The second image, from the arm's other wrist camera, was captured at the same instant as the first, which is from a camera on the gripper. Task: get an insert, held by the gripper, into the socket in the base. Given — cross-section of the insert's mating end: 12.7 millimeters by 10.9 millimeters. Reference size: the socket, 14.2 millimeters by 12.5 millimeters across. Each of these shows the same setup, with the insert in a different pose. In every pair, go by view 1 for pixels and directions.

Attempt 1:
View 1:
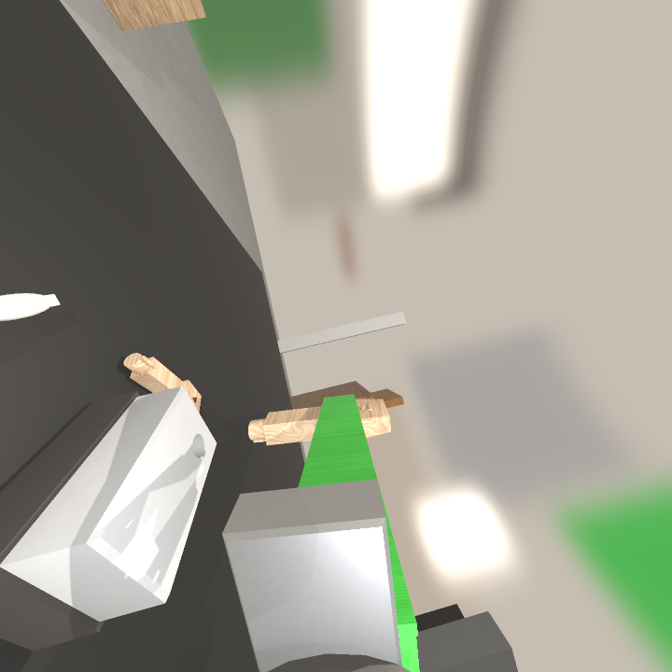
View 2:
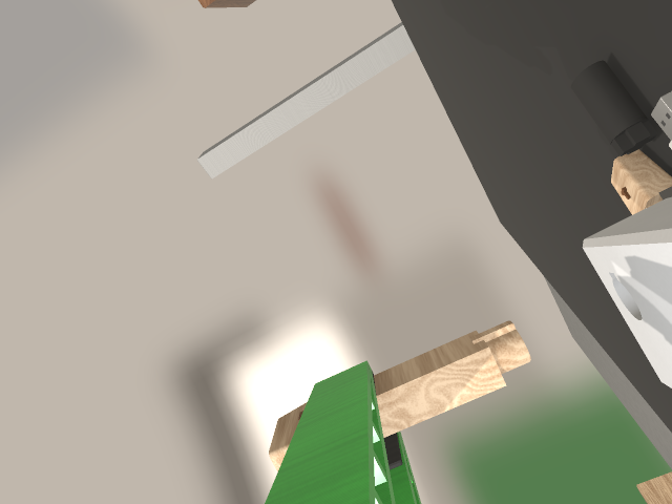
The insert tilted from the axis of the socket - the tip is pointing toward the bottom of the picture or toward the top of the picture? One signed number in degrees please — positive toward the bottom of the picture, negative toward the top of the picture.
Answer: -7

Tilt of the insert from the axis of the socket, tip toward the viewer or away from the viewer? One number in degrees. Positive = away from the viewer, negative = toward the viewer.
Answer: 3
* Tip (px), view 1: (251, 430)
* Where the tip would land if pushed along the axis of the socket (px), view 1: (200, 443)

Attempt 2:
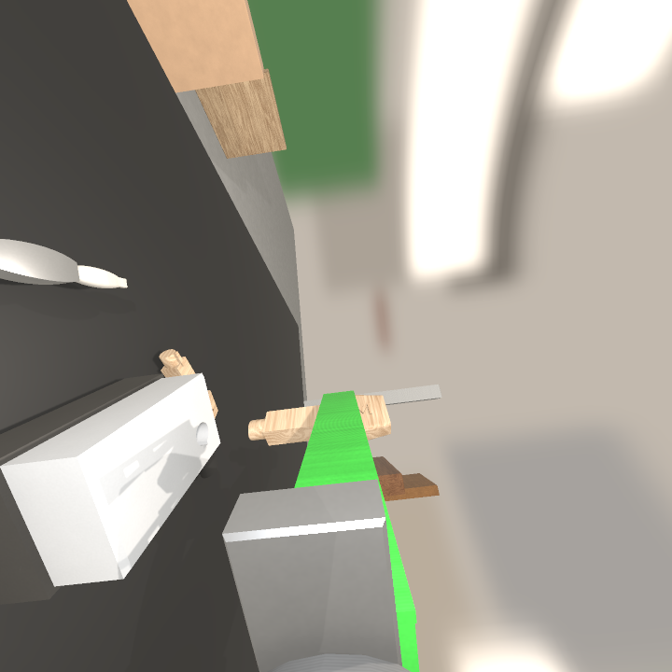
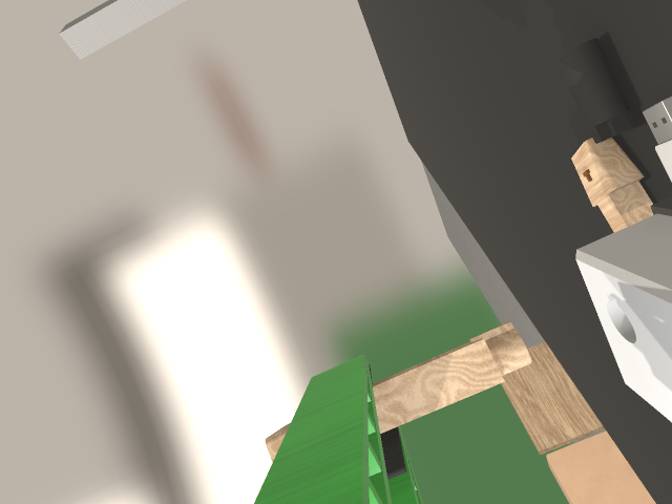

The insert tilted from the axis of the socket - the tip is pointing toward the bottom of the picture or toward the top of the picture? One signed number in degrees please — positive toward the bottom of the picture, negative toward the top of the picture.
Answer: 0

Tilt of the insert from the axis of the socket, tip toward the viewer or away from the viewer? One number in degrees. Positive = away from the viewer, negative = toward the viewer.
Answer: 0
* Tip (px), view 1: (251, 430)
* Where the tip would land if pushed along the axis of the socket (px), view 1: (206, 435)
